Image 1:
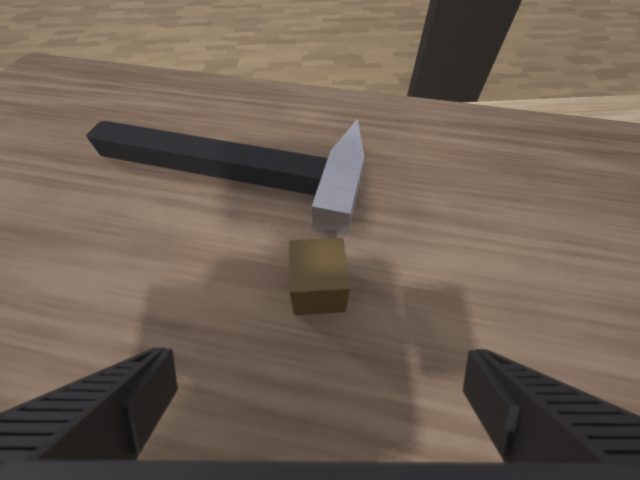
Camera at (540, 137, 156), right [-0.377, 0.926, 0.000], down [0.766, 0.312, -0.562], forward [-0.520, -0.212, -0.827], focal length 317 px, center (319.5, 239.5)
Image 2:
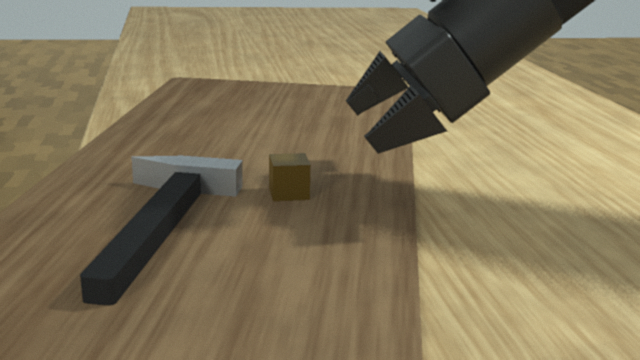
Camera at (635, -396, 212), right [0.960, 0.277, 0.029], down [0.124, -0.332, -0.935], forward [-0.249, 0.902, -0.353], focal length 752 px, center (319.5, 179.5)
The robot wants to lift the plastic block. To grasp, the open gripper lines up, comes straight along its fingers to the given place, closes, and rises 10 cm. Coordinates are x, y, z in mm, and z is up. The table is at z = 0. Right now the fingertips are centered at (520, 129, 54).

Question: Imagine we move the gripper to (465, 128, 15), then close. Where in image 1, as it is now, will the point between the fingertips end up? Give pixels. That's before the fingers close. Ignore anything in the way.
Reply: (360, 279)

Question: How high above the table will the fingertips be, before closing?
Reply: 15 mm

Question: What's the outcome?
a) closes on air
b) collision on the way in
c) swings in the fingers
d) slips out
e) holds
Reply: e
